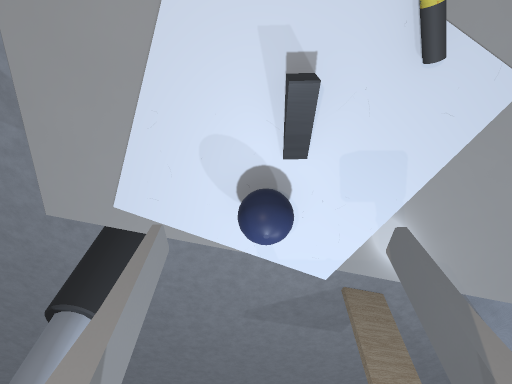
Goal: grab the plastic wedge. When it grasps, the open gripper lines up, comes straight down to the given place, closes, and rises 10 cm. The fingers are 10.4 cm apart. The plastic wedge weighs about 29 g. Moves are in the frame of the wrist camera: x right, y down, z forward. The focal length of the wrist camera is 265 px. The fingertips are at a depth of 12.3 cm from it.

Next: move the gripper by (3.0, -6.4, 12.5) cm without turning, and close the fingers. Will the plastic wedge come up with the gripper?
No

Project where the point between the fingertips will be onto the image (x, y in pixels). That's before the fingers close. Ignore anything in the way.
(298, 146)
